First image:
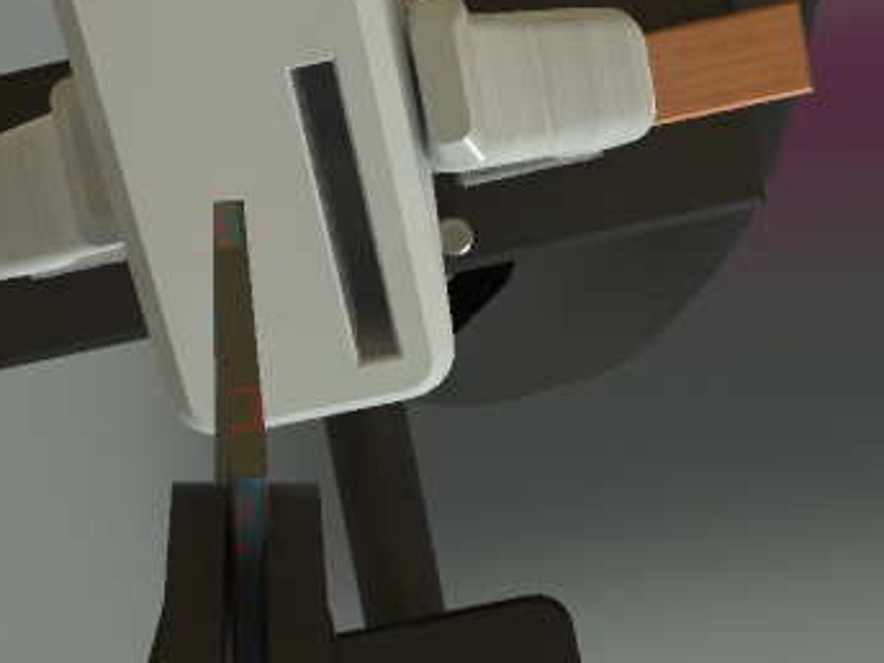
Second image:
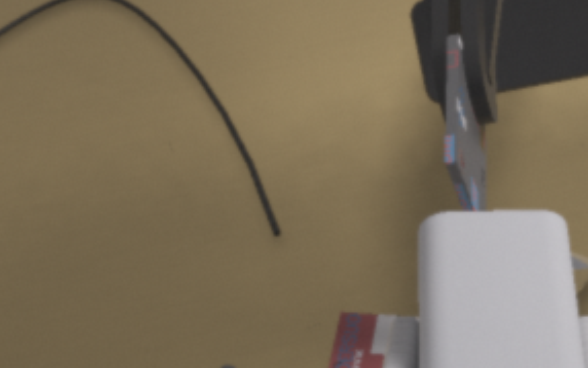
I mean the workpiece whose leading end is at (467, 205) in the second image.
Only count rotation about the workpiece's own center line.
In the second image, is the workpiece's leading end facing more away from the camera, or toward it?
Toward
